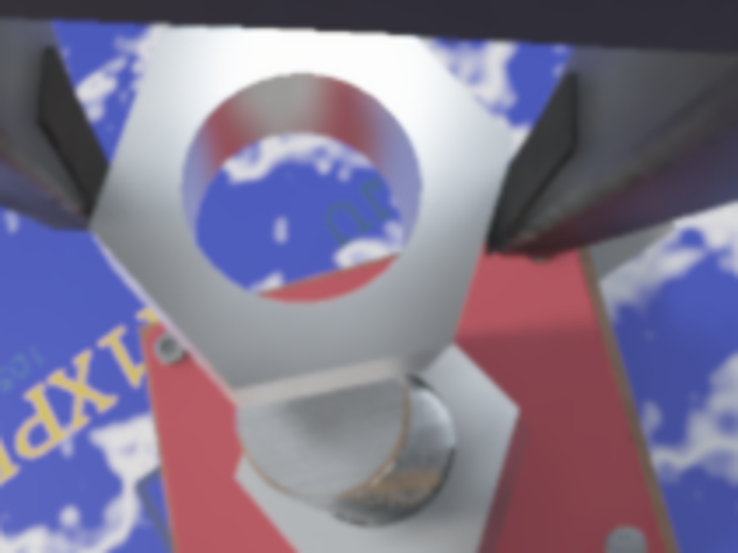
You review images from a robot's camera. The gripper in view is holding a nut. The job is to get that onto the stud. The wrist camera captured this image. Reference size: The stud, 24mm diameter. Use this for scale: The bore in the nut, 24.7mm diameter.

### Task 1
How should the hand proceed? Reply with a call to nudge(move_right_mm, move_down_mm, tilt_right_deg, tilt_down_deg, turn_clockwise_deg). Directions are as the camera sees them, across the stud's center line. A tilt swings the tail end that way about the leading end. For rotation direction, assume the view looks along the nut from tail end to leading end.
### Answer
nudge(-1.7, 18.6, -17, -5, 0)
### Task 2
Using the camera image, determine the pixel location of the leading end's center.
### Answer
[298, 233]
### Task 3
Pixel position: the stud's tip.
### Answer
[319, 408]
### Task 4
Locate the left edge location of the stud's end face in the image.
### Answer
[238, 414]
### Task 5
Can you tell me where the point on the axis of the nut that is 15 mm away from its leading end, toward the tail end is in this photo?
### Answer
[300, 198]
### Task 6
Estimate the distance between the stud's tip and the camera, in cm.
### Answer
14.8 cm
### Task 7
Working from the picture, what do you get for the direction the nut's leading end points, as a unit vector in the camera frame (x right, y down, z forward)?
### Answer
[0.04, 0.18, 0.98]
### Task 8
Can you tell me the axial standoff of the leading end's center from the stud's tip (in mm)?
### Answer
14.6
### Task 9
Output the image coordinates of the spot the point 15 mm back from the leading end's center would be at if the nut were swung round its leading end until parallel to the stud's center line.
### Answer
[259, 189]
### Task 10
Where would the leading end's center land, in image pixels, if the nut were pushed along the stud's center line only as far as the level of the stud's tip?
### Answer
[329, 268]
